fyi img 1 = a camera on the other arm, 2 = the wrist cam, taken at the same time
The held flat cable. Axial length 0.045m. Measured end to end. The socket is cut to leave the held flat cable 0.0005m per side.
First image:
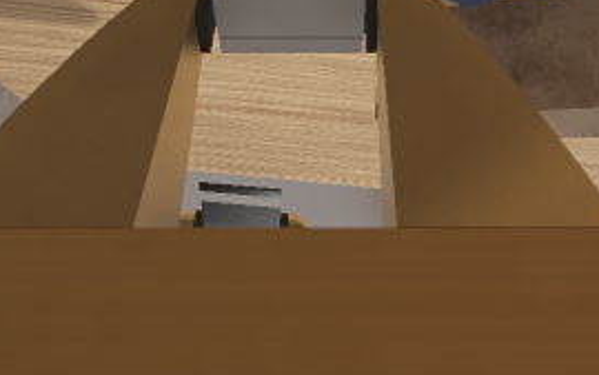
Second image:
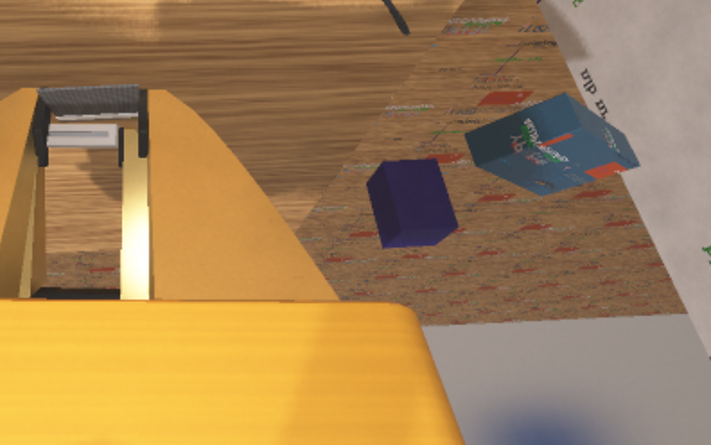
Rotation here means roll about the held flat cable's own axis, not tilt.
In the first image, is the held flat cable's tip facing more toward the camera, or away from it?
toward

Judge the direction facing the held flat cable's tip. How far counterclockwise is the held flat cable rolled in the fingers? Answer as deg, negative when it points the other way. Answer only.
-3
